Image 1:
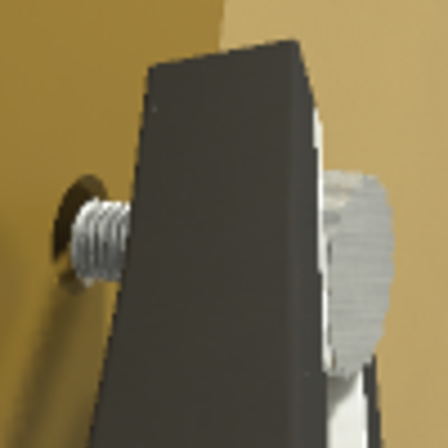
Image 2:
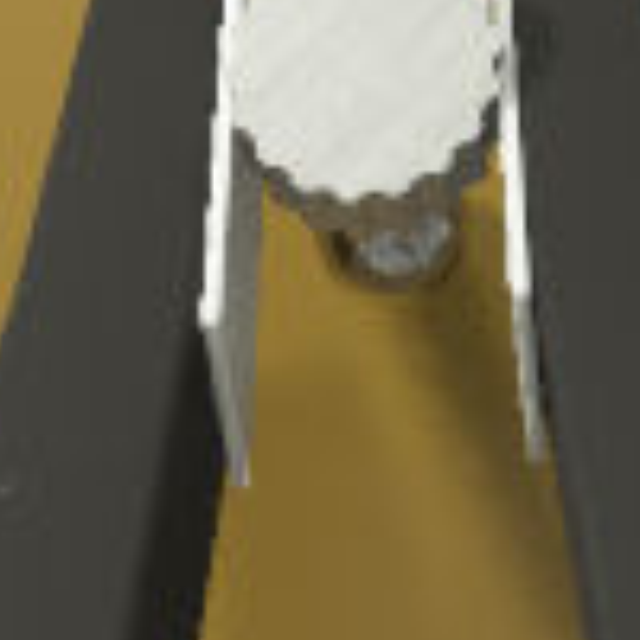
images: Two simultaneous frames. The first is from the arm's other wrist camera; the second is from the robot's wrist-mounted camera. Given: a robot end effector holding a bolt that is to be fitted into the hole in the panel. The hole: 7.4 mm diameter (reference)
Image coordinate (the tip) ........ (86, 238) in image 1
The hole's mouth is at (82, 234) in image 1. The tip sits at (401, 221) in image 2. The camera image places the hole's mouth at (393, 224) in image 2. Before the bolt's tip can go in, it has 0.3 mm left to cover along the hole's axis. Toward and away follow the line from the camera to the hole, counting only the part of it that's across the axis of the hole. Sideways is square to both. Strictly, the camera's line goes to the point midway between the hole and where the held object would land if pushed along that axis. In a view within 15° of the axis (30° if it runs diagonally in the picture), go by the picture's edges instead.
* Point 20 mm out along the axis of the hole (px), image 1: (309, 259)
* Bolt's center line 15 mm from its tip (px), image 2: (378, 122)
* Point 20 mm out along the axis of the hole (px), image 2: (347, 94)
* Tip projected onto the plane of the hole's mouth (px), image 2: (401, 223)
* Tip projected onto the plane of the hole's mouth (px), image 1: (83, 237)
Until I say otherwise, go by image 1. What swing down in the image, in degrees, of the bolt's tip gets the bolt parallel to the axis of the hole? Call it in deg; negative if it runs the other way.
1
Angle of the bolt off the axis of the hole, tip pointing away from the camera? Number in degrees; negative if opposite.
-2
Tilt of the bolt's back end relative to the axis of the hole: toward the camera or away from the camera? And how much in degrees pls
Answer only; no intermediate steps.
2° away
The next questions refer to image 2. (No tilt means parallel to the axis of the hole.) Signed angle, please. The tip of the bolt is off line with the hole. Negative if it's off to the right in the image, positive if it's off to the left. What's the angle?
2°
